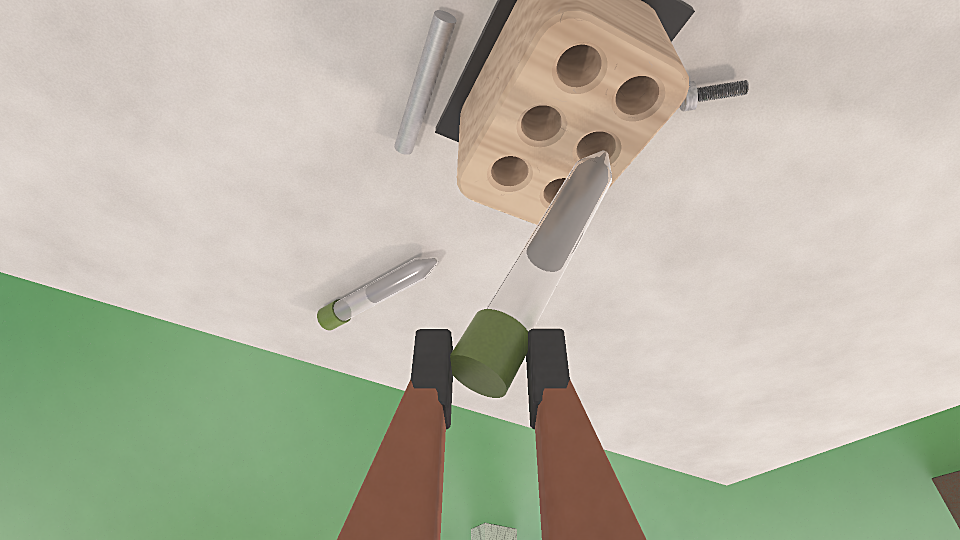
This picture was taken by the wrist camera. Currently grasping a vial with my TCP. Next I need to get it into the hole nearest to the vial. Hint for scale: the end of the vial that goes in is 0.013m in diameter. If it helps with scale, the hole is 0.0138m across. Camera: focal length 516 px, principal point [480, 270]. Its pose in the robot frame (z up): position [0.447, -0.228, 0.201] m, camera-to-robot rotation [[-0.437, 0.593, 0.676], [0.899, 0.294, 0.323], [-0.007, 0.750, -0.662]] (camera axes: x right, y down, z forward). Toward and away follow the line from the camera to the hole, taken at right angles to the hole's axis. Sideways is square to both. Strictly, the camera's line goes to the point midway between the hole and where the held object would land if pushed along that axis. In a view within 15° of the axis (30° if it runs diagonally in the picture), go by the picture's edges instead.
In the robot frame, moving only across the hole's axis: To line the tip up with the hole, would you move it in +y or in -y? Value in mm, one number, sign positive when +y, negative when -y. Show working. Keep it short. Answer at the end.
Move right ≈ -1.9 mm, along [-0.73, 0.69, 0.00]
Move away from the camera ≈ 4.7 mm, along [0.69, 0.73, 0.00]
y: -1.9 × 0.69 + 4.7 × 0.73 = 2.1 mm
So: 2.1

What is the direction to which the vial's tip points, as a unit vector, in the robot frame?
[-0.22, 0.39, -0.89]

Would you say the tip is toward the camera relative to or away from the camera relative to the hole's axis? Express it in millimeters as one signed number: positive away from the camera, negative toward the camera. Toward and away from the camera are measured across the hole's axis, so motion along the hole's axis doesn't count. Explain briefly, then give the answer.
Tip at [603, 154], hole at [596, 150]
Gap along the axis ≈ 9.3 mm
Pushed straight in, it lands at [599, 138]
Its miss has a component of 11.0 px toward the camera
Scale that way ≈ 2.34 px/mm
Offset = 11.0 / 2.34 = 4.7 mm
So: -4.7

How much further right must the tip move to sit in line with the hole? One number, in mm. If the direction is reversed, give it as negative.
-1.9

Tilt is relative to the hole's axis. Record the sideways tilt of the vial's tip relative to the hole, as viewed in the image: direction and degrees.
Right, 25°

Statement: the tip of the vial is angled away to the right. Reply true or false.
true

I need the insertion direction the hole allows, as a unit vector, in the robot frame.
[0.00, 0.00, -1.00]

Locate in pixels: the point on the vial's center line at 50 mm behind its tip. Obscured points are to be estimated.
[546, 254]

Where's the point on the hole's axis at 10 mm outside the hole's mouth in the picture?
[601, 168]

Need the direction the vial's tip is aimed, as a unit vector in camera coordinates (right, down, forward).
[0.46, -0.68, 0.57]

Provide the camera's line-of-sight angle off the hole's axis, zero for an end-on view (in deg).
37°
